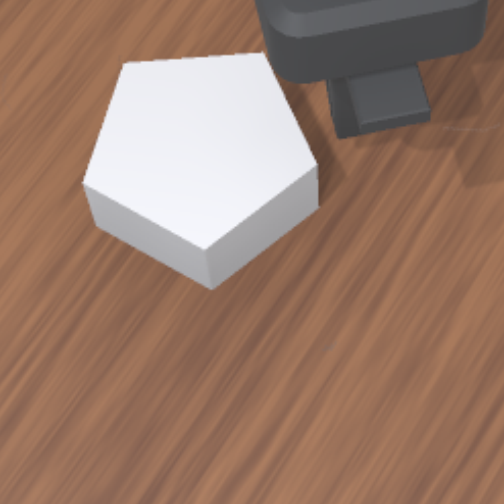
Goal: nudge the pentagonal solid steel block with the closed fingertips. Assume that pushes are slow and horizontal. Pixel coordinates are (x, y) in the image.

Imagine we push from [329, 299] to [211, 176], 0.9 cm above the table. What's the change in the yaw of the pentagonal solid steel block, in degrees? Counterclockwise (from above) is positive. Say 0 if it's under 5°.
0
